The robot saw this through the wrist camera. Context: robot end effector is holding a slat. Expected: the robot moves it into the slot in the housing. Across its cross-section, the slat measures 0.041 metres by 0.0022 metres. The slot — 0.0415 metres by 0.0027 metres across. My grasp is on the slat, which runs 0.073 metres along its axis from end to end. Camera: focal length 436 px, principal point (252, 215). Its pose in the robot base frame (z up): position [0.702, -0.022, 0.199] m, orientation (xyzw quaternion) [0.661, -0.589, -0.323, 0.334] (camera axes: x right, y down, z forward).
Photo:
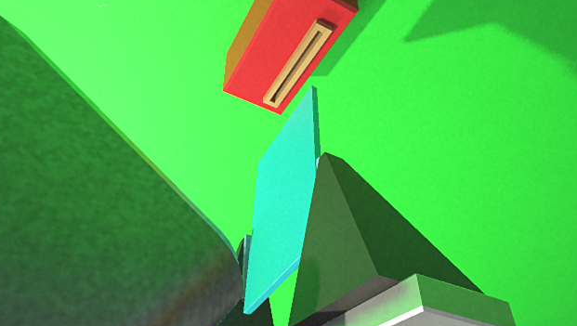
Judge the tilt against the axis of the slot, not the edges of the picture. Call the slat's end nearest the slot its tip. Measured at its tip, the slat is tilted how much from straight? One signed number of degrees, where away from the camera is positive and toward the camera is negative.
+9°

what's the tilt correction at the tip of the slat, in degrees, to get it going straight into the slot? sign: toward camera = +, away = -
+9°

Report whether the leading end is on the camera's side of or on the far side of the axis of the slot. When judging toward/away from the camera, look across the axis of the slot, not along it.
Camera's side

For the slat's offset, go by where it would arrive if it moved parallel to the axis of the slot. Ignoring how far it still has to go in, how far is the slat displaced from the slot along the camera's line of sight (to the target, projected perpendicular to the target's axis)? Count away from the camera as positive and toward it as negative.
-3.0 mm

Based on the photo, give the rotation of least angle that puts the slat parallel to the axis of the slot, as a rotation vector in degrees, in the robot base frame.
[3, -9, 0]

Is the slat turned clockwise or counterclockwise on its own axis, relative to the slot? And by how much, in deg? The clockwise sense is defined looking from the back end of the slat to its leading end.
0°

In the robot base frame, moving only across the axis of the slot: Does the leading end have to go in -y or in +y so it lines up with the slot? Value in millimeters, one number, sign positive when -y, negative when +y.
4.9

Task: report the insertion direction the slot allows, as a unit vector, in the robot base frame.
[0.00, 0.00, -1.00]

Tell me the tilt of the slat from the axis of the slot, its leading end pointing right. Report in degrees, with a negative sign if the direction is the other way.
1

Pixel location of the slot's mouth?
(294, 69)

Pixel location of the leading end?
(285, 127)

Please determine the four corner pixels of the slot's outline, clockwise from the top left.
(318, 30), (323, 33), (274, 102), (269, 100)

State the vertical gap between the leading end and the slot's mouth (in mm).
39.5 mm

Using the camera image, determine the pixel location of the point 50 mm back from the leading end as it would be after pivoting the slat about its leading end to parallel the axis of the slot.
(286, 236)

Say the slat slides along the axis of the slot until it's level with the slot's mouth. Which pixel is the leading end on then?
(284, 64)

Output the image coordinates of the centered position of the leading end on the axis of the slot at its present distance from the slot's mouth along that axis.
(296, 132)
